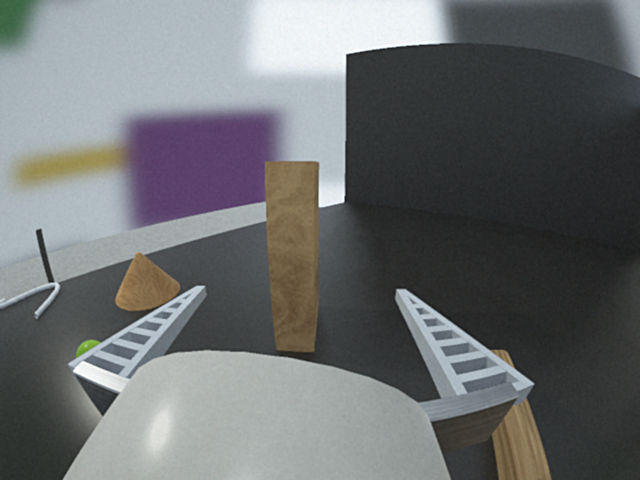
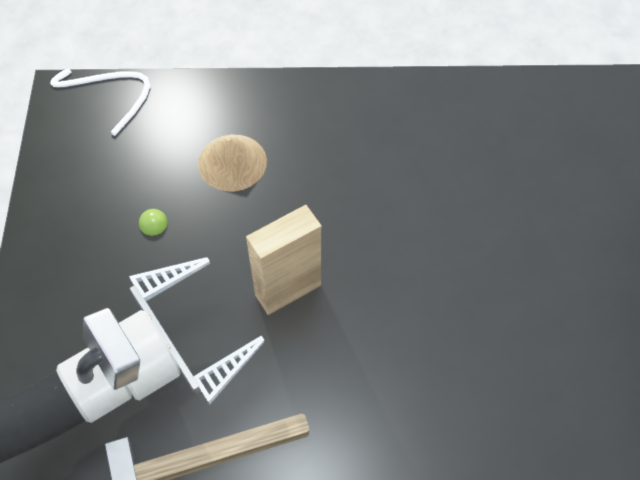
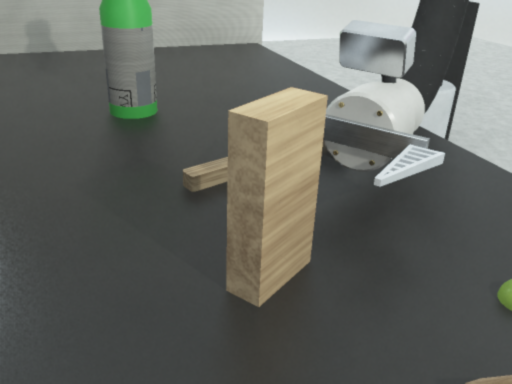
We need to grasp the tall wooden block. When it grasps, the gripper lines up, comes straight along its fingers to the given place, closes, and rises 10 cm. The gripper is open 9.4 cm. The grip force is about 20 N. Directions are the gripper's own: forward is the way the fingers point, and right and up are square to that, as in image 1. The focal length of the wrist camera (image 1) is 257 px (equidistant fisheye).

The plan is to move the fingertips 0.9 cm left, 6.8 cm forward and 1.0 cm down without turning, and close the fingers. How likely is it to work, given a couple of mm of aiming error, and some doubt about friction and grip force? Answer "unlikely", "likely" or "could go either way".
likely
